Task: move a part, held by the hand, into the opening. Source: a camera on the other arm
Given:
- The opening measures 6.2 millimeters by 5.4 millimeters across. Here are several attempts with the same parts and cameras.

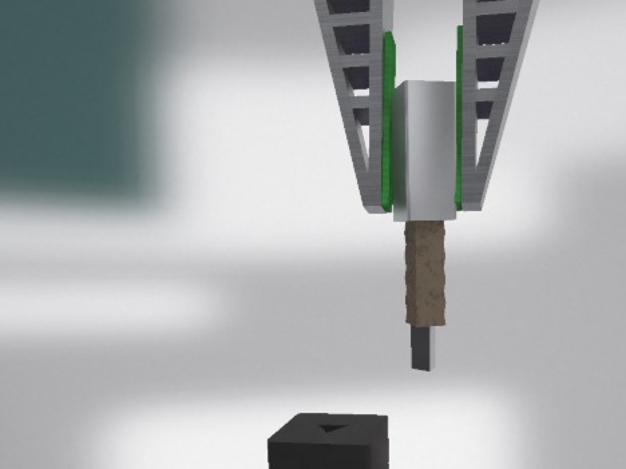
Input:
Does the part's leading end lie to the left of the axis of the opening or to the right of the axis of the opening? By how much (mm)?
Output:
Right, 19 mm
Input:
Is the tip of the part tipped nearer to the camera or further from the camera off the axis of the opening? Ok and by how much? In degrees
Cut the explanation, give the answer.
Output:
0°
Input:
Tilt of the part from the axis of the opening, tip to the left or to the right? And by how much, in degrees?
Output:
0°
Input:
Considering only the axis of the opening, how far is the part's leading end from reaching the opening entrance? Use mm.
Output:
11 mm

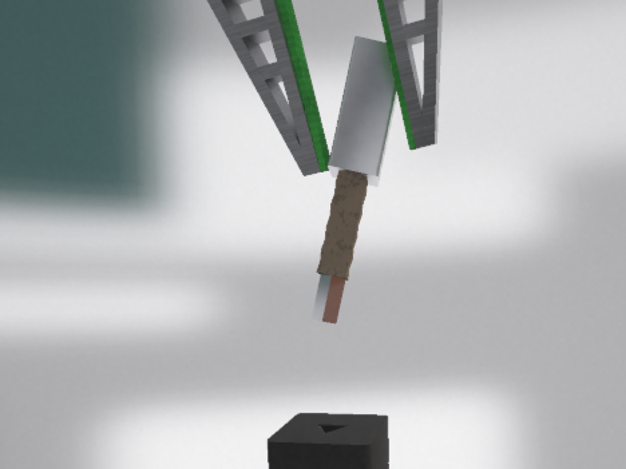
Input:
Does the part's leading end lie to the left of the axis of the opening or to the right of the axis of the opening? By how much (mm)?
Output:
Left, 1 mm
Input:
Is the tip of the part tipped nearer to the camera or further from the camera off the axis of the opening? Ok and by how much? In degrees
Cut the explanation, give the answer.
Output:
Nearer, 6°
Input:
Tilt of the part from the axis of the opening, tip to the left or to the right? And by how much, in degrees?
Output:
Left, 14°
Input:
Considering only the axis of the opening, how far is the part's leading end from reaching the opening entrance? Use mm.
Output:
21 mm

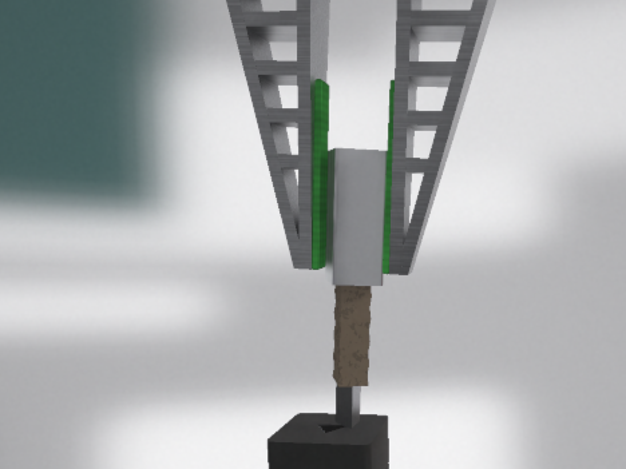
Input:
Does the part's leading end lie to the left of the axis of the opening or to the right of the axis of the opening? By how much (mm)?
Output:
Right, 4 mm
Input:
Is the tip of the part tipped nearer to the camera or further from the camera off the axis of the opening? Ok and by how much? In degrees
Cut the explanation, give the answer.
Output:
Further, 3°
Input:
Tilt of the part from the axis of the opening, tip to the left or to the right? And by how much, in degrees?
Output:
Left, 3°
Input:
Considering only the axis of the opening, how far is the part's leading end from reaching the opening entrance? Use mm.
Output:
0 mm

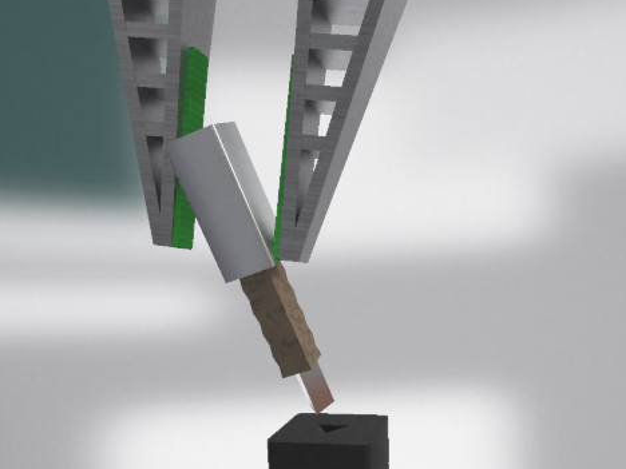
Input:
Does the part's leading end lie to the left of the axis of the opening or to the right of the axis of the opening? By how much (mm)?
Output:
Left, 2 mm
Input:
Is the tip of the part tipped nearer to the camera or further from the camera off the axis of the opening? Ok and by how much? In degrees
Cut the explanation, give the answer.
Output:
Further, 6°
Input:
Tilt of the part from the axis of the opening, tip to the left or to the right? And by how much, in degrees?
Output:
Right, 20°
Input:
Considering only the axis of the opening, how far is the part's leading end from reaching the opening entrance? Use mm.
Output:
6 mm

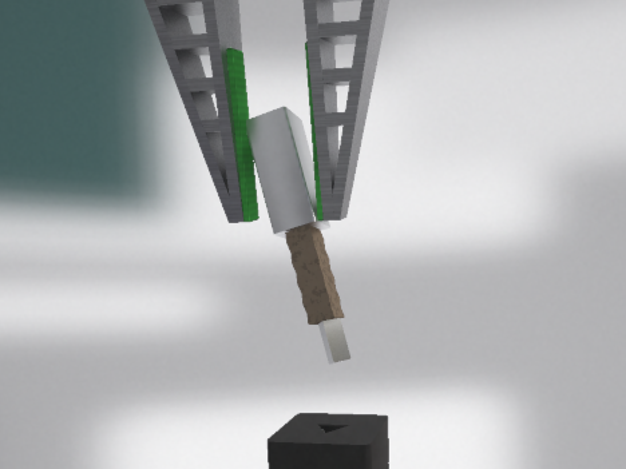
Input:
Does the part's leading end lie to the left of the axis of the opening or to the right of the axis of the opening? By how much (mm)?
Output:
Right, 2 mm
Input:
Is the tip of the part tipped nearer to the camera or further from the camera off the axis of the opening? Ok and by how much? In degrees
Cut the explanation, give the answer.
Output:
Nearer, 11°
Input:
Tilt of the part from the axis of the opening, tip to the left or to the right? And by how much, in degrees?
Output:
Right, 13°
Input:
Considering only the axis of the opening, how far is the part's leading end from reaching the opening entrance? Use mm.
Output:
12 mm

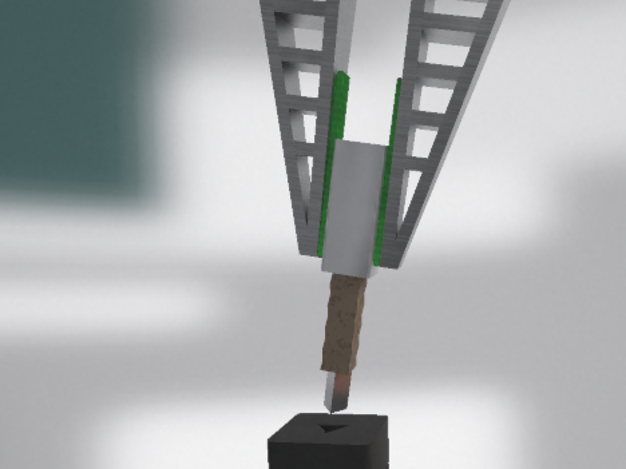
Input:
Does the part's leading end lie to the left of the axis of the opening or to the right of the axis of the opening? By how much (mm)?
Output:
Right, 1 mm
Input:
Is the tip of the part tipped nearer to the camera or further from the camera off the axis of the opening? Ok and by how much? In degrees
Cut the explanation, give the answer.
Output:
Further, 5°
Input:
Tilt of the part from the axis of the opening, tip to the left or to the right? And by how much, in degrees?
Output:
Left, 8°
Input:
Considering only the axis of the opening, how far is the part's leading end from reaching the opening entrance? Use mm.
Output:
2 mm

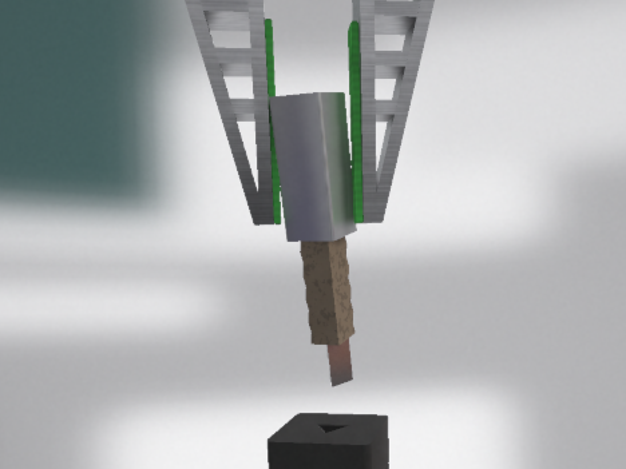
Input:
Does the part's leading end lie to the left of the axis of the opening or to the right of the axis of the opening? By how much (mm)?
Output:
Right, 2 mm
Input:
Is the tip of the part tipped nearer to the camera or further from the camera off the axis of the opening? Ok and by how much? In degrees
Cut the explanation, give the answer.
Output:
Further, 9°
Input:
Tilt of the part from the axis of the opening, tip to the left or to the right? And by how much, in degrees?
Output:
Right, 4°
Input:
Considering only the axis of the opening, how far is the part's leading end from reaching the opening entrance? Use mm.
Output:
10 mm

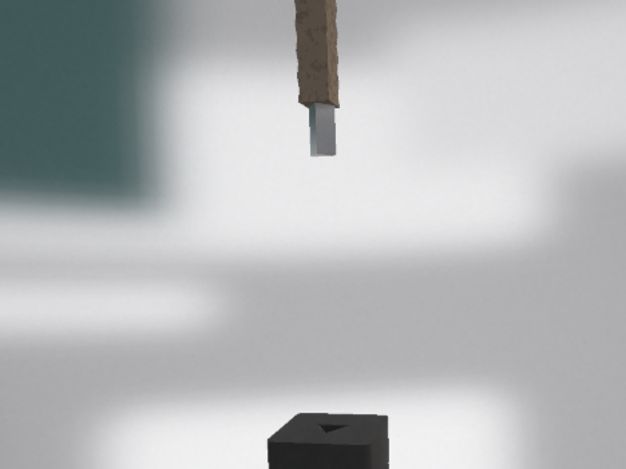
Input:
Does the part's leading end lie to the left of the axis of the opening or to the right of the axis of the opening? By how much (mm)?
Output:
0 mm
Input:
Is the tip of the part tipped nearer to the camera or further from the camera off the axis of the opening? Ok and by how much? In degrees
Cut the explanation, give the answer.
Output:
0°
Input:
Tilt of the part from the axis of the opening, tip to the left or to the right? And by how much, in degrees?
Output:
0°
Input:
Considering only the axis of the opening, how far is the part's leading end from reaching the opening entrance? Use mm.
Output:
53 mm
